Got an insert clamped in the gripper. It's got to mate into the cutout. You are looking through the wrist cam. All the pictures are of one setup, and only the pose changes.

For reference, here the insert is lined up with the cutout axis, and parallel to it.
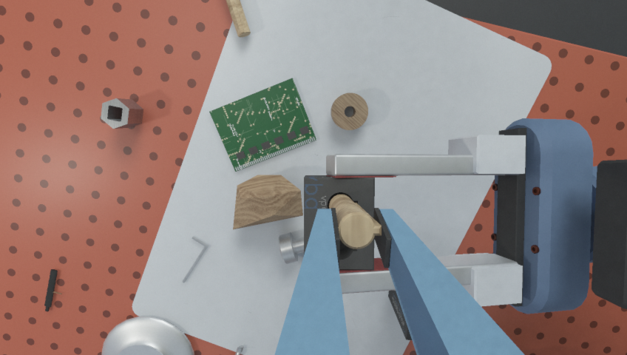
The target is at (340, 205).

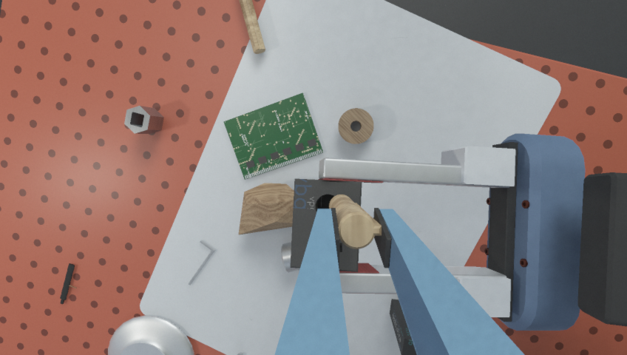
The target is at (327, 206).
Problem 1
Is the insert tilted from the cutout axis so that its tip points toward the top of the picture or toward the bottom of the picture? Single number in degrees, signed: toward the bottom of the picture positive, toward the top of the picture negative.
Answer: -4

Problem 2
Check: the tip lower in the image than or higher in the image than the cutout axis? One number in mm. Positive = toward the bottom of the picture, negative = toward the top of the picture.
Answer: -1.1

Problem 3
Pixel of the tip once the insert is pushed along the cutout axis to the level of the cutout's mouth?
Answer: (340, 205)

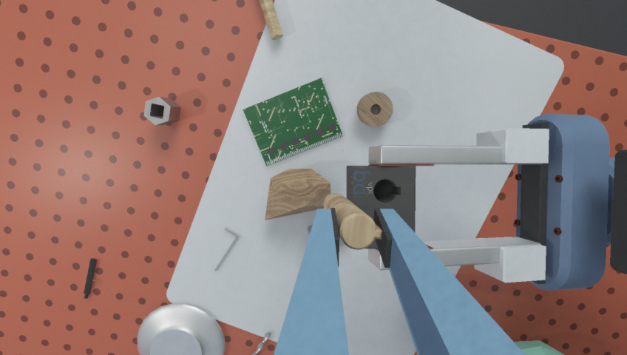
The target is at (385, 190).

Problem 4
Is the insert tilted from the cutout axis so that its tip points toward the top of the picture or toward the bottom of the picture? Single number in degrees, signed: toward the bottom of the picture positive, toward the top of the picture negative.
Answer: -1

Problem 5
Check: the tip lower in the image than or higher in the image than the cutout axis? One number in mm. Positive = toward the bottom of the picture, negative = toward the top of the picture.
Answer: 5.3

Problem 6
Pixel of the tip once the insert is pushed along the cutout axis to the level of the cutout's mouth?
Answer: (332, 199)

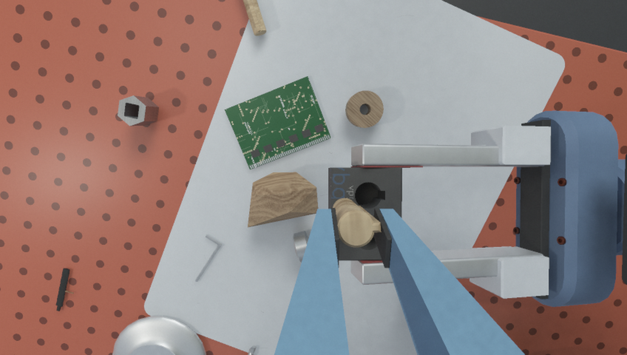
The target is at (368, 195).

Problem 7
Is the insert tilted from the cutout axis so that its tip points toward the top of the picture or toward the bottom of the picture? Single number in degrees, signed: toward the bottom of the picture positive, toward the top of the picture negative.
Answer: 1

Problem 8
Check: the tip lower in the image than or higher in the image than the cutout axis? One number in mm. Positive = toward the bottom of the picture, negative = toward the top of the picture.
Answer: 7.5

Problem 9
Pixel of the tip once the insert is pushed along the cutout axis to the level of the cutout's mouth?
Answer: (344, 209)

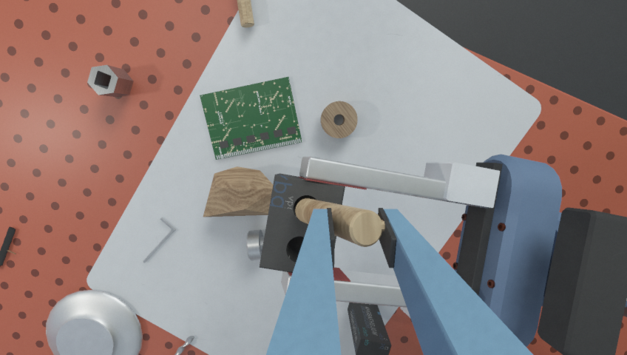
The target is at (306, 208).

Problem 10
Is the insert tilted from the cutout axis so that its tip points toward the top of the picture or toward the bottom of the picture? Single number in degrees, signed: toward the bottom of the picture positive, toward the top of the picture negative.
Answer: 1

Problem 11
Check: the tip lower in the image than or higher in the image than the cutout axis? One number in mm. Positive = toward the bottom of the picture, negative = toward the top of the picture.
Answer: 0.5

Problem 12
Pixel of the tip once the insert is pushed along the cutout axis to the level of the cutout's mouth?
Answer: (306, 209)

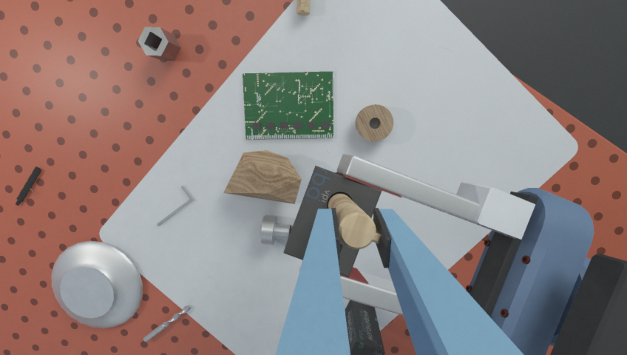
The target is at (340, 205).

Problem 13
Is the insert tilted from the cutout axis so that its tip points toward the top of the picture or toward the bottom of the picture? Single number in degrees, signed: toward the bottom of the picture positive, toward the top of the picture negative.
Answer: 0

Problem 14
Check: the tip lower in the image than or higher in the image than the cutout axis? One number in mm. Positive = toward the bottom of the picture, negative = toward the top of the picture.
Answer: -0.1

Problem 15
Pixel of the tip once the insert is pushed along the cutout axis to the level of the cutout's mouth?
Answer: (339, 204)

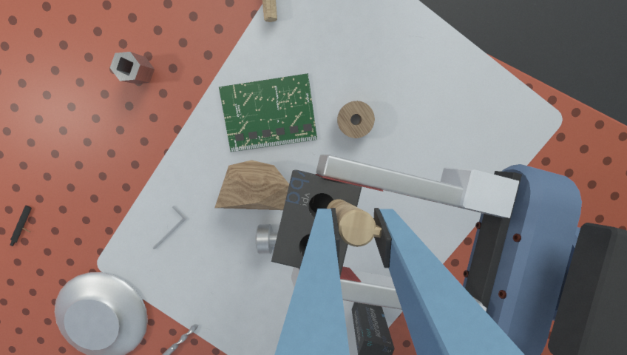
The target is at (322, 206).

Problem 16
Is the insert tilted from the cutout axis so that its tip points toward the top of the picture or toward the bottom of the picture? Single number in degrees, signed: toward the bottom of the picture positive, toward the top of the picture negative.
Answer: 3

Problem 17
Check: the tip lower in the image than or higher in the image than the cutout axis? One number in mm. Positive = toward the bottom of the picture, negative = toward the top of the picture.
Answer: 2.4

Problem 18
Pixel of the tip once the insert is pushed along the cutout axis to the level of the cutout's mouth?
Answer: (338, 210)

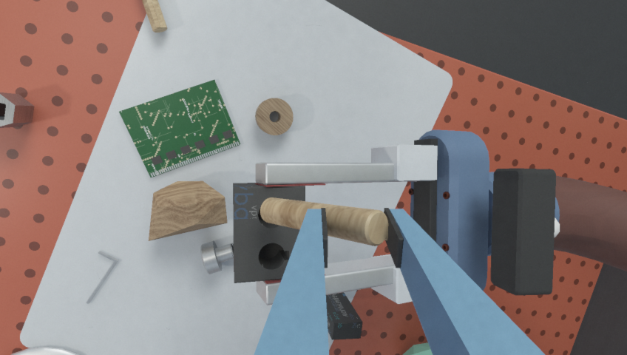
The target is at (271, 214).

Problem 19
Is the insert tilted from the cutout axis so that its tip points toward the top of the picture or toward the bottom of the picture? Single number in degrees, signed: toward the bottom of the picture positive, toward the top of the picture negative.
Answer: 0

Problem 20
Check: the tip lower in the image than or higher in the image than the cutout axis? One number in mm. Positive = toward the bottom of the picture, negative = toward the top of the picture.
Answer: -4.0

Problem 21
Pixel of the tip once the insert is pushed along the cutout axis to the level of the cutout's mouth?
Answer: (267, 207)
